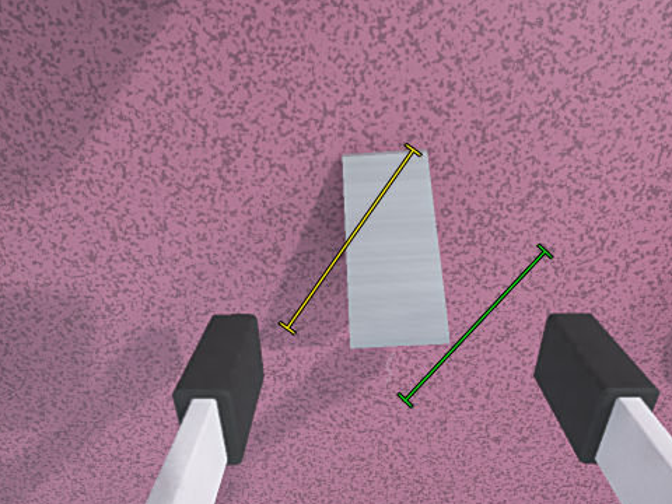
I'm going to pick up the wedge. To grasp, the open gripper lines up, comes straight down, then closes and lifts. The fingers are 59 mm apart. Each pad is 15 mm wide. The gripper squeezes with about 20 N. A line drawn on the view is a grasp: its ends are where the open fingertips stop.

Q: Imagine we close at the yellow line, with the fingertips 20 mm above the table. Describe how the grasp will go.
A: It slips out of the fingers as they lift.
